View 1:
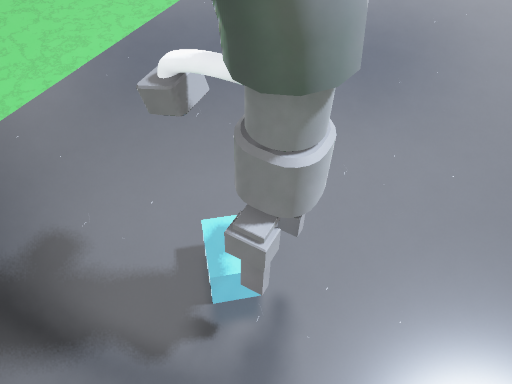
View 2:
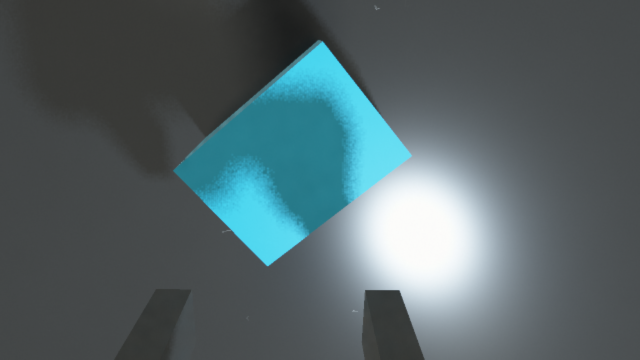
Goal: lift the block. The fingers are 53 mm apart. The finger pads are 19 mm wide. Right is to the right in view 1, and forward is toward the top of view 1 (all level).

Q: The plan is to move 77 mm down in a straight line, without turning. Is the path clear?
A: No.
